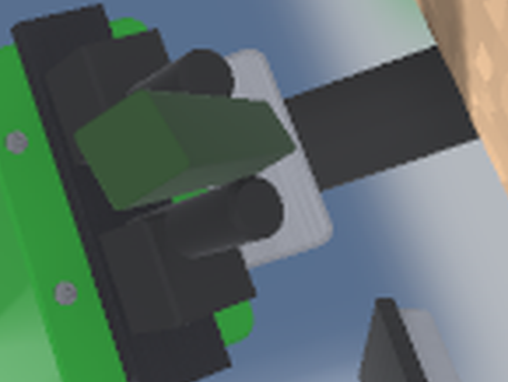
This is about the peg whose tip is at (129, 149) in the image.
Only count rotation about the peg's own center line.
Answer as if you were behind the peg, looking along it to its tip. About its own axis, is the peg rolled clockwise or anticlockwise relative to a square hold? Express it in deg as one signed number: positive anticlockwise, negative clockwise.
-11.7

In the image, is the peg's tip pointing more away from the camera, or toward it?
Toward
